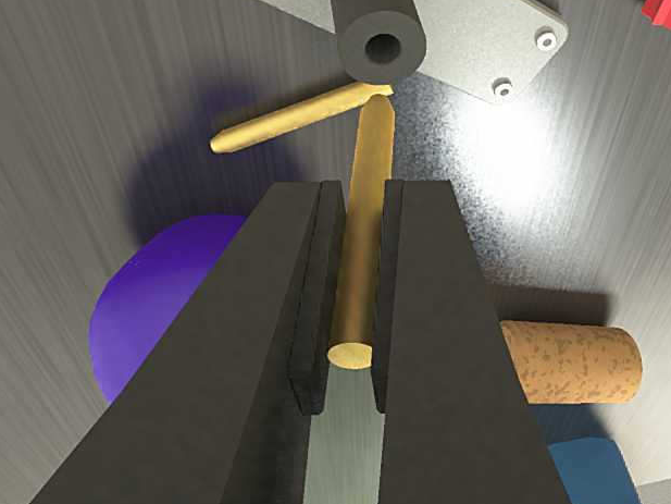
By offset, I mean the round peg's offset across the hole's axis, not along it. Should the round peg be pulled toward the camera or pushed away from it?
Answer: pulled

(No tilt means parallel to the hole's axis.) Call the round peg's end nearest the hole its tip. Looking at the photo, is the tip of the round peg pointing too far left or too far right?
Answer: It's pointing too far right.

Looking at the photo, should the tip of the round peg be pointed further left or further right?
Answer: It should be pointed further left.

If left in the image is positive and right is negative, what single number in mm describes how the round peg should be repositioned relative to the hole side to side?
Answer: -2.6 mm

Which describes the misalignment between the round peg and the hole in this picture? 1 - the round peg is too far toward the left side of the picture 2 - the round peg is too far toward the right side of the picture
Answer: 1

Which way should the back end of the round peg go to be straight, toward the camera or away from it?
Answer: Away from the camera, by 2°.

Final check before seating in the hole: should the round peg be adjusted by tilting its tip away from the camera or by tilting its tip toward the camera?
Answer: It should be adjusted by tilting its tip 2° toward the camera.

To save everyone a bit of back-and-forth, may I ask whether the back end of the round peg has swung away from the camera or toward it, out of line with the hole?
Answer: Toward
